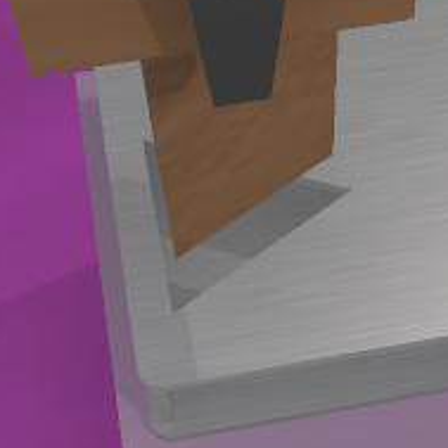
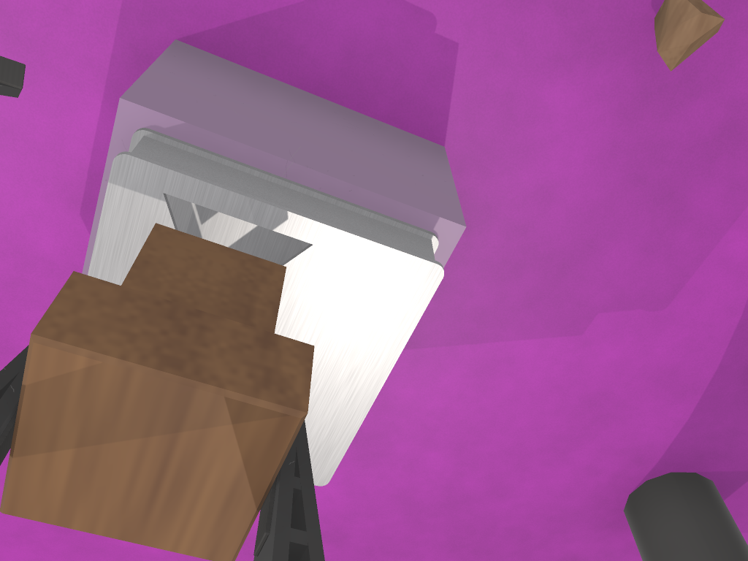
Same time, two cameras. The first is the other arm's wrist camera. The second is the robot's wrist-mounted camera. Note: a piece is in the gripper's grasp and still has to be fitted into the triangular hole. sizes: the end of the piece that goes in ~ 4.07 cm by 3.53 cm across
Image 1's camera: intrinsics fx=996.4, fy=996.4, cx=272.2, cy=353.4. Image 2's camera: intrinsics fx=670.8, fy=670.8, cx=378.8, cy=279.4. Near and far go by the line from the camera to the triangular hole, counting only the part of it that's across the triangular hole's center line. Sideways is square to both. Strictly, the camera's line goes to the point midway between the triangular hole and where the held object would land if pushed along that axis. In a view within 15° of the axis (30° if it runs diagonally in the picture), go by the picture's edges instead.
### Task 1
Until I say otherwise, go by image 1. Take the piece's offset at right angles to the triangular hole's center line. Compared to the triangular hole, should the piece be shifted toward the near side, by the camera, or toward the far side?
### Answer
Toward the far side, 3 mm.
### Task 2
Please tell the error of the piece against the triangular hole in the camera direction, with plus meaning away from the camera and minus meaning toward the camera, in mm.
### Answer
-3 mm
